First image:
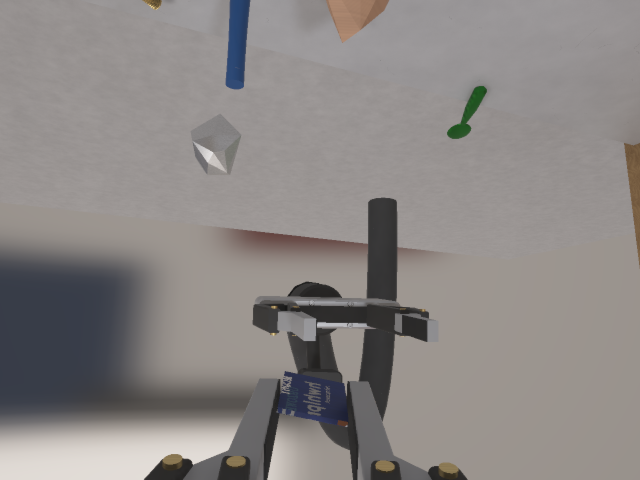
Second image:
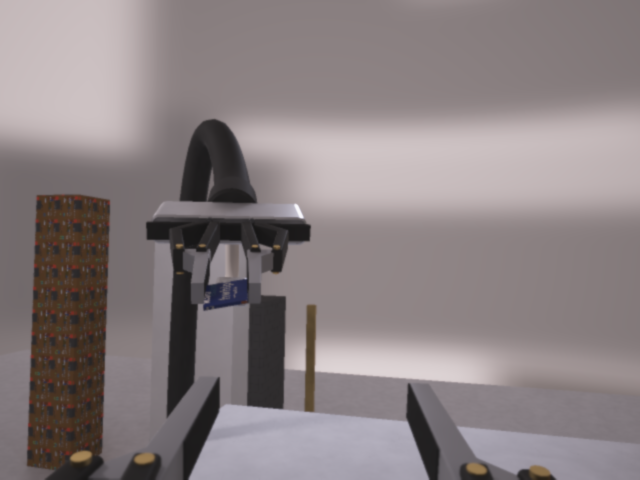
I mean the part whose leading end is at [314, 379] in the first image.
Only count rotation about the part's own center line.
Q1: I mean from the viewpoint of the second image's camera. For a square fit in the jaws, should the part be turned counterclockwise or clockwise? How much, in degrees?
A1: clockwise, 10.2°
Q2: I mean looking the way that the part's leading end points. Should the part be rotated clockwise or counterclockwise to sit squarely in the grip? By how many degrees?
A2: counterclockwise, 10.2°
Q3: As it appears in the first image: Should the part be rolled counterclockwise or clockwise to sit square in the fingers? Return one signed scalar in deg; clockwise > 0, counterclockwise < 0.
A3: -10.2
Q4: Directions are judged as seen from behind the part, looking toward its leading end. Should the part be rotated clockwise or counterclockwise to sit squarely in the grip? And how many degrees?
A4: counterclockwise, 10.2°
